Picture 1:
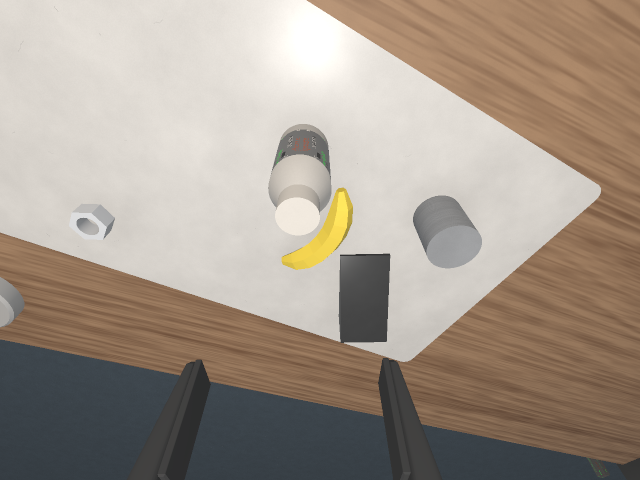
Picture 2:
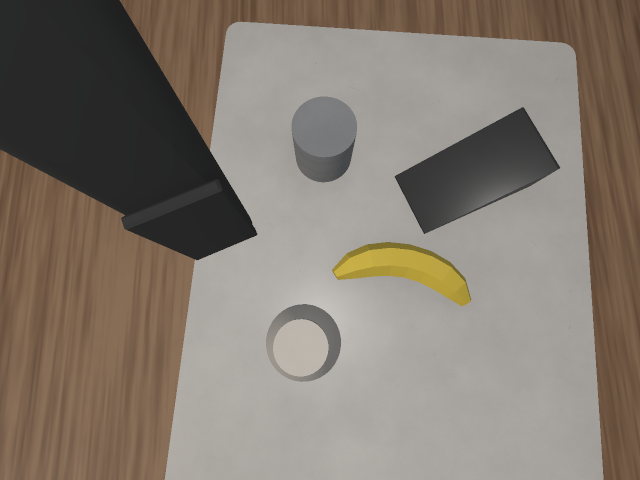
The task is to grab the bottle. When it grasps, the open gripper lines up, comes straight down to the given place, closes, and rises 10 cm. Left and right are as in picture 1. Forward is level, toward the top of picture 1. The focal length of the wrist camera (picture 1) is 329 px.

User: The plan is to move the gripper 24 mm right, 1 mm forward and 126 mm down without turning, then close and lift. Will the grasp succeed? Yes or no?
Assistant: No

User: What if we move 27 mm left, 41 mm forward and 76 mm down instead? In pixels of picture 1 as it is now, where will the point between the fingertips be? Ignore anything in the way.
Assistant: [242, 177]

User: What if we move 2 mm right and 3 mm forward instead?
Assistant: [297, 367]

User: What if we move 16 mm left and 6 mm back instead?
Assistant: [250, 379]

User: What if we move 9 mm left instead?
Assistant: [269, 371]

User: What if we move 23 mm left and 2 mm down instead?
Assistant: [233, 365]

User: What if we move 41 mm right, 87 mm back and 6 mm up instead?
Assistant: [380, 476]

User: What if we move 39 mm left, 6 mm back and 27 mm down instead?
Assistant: [209, 325]
